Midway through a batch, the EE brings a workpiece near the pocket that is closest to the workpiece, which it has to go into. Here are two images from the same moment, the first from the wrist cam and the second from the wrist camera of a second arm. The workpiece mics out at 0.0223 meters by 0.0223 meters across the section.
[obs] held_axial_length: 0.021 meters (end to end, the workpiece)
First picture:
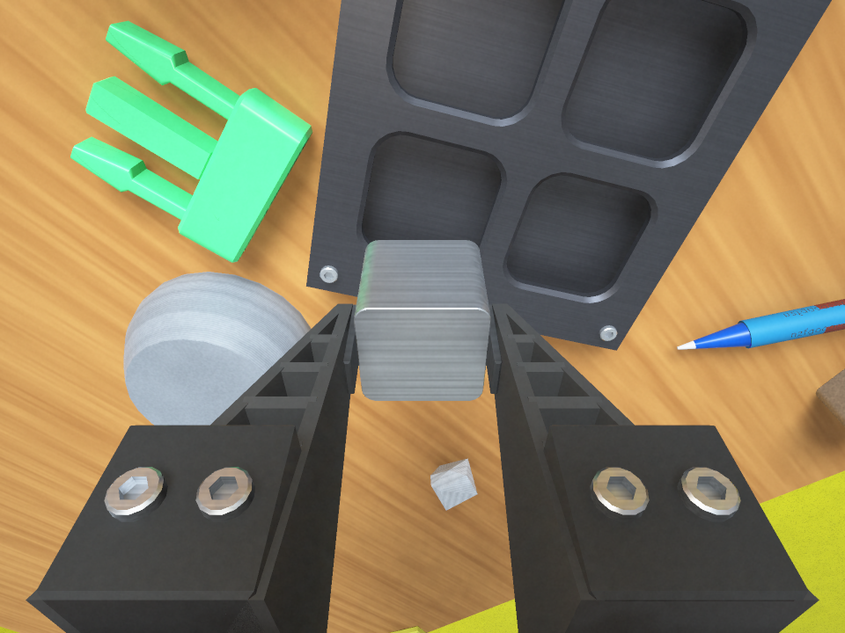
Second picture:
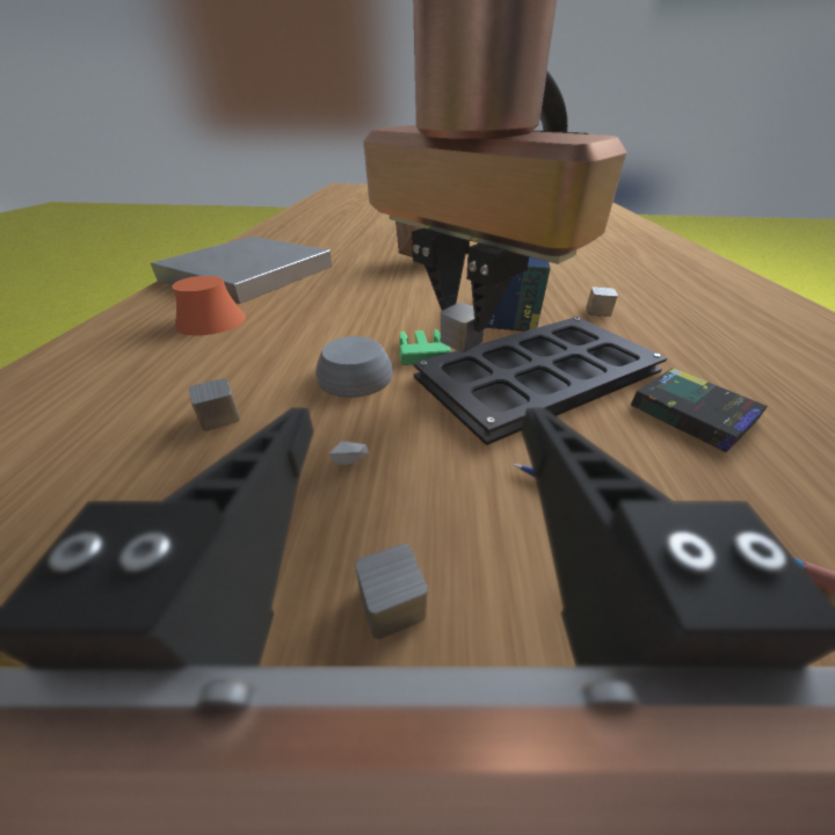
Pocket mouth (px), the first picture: (429, 208)
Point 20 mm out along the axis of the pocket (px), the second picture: (468, 343)
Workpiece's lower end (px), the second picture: (461, 341)
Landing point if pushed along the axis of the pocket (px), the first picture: (423, 235)
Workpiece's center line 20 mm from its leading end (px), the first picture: (422, 354)
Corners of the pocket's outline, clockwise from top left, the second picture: (437, 364), (470, 355), (495, 372), (461, 384)

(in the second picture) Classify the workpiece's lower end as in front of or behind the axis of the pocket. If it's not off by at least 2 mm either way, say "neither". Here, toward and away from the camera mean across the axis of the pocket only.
In front

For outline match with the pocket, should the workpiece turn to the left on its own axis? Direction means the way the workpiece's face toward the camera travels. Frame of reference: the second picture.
Yes

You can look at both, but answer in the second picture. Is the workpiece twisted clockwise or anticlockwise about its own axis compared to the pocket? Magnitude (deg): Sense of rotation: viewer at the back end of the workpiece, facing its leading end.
Anticlockwise, 14 degrees

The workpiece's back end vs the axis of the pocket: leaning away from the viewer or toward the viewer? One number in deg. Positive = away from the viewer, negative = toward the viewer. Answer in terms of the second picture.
-3
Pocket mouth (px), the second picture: (466, 368)

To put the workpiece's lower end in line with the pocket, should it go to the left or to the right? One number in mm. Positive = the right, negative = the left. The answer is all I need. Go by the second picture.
5
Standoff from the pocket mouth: 24 mm
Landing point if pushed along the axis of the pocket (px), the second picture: (458, 371)

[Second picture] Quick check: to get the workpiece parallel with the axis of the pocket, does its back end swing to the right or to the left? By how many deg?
Right, 2 degrees

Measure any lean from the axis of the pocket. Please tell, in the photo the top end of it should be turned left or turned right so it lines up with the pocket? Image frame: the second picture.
right
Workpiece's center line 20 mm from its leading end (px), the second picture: (462, 313)
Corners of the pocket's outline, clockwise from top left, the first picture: (379, 130), (510, 162), (471, 274), (356, 249)
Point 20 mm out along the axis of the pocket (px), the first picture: (428, 248)
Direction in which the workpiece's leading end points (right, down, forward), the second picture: [0.03, 0.75, 0.66]
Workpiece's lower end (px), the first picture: (422, 286)

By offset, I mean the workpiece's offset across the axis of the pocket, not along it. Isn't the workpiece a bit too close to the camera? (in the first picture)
No

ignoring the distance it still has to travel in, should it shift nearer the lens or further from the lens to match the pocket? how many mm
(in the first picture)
nearer the lens, 7 mm
